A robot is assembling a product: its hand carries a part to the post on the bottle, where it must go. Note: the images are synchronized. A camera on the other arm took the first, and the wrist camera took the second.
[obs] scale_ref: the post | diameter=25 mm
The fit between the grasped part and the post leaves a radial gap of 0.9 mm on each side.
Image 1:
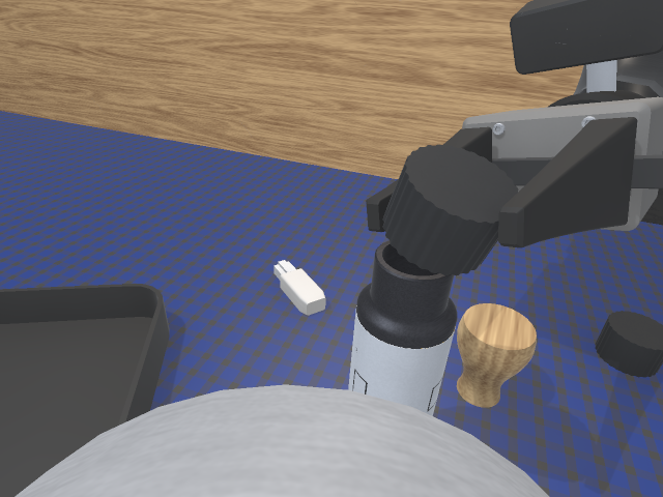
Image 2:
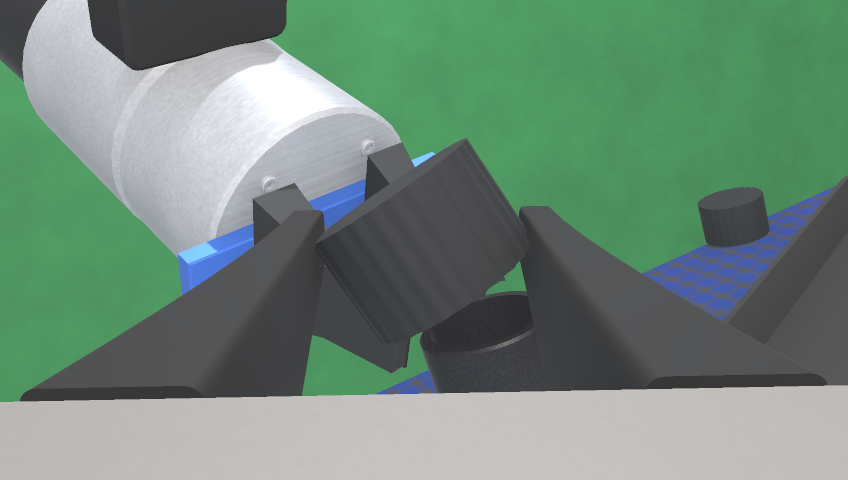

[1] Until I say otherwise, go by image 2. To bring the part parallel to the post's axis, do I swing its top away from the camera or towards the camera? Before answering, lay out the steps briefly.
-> If it were straight, the part would be seen about 71° from end-on
It's seen about 78° from end-on
Its top leans 78 - 71 = 7° away from the camera, so its bottom points towards the camera
Final answer: Towards
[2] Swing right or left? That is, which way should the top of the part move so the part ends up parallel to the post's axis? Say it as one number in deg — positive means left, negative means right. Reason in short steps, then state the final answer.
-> Bottom at (455, 288)
20 mm back along its center line: (390, 193)
If it were straight, that would be at (421, 180)
The difference has a component of 34.3 px left
At about 5.91 px/mm, that's 34.3 / 5.91 = 5.8 mm
Its top leans asin(5.8 / 20) = 17° that way, so its bottom points right
Final answer: -17
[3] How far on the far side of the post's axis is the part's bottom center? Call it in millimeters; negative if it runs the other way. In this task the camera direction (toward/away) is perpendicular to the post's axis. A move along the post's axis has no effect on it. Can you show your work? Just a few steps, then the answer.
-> Image 2: bottom at (455, 288), post at (485, 319)
Image 1: bottom at (434, 233), post at (415, 257)
Let g be the gap along the axis, d the offset away from image 2's camera, and s the offset to the right in image 2
s ≈ -3.5 mm
In image 2 it looks 6.7 mm out along the axis: 0.93 g + 0.38 d = 6.7
In image 1 it looks 7.9 mm out along the axis: 0.86 g - 0.48 d + 0.2 s = 7.9
Solving: g = 8.4 mm, d = -2.9 mm
Final answer: -2.9
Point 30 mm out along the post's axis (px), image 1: (431, 164)
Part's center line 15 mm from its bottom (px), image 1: (454, 196)
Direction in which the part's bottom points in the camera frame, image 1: [-0.20, 0.66, 0.72]
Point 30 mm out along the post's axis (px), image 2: (437, 162)
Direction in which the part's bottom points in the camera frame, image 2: [0.56, 0.82, 0.14]
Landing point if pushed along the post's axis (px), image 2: (468, 331)
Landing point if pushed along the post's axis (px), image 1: (429, 257)
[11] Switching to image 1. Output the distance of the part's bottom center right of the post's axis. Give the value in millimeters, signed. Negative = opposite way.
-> 4.3
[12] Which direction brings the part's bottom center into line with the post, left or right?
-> Left
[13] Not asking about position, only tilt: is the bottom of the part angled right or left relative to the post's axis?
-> Left
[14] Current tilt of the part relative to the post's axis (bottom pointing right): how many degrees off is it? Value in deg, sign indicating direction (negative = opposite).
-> -13
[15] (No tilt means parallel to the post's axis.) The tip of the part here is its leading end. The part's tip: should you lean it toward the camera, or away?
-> toward
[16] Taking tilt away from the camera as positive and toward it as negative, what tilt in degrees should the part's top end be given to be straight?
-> +13°
